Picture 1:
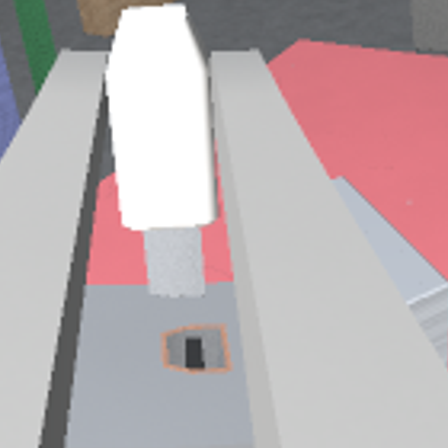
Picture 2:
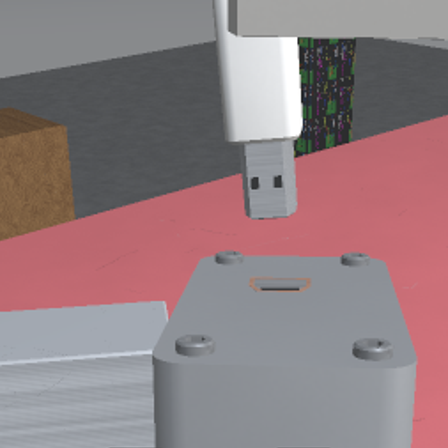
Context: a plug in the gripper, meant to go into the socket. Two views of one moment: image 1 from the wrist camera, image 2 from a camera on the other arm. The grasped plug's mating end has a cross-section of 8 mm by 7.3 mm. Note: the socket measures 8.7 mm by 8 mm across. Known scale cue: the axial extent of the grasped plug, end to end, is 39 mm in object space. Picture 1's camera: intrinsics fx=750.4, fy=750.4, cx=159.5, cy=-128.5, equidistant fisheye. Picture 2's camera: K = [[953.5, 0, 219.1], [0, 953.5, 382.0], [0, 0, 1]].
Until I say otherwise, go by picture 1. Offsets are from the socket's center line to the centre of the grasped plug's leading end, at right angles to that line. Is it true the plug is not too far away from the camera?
No
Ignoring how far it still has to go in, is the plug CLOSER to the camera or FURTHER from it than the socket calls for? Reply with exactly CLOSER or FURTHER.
FURTHER
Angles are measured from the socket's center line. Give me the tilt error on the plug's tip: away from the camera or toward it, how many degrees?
Toward the camera, 4.5°
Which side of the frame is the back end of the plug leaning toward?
Left
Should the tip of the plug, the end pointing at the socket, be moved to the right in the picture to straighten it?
No
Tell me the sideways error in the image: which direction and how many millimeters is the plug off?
Left, 3 mm
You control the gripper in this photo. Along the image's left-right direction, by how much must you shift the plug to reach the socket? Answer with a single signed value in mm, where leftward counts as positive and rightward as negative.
-3 mm
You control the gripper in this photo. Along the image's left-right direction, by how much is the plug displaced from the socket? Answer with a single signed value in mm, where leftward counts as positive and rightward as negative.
+3 mm
